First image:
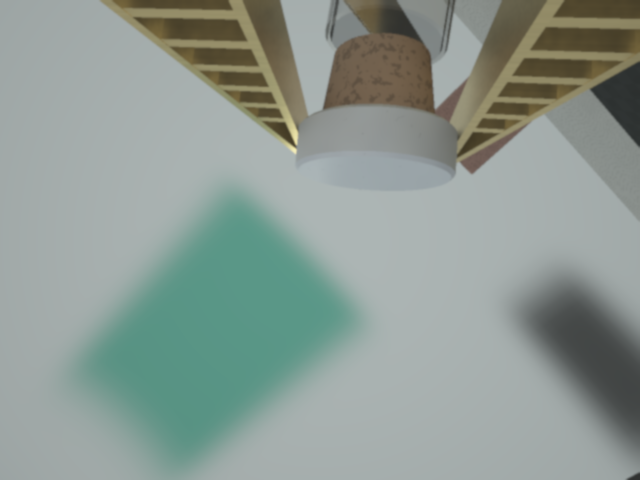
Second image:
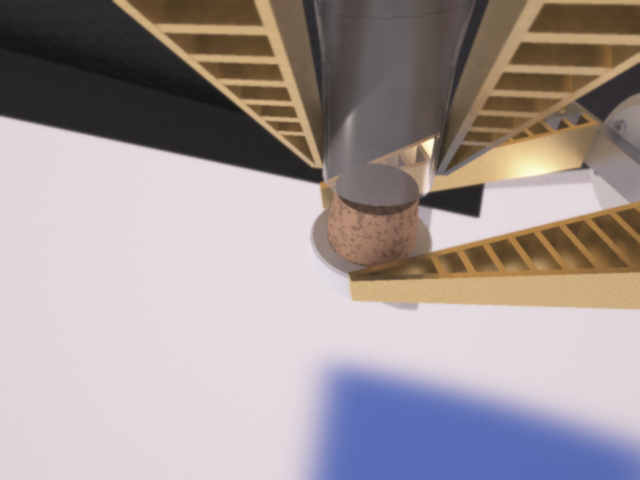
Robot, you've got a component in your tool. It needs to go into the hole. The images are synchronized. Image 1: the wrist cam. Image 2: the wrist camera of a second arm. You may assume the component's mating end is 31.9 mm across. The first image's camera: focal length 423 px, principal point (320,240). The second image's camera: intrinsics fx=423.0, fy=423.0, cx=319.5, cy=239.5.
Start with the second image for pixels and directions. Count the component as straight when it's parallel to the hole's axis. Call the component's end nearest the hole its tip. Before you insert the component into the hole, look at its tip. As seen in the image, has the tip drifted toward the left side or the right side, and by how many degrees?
The right side, 2 degrees
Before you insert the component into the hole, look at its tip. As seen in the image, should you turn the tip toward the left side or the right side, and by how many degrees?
The left side, 2 degrees
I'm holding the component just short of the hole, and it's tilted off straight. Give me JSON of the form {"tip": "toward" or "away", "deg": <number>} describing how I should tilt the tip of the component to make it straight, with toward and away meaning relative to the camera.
{"tip": "away", "deg": 5}
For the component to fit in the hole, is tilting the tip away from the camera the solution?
Yes
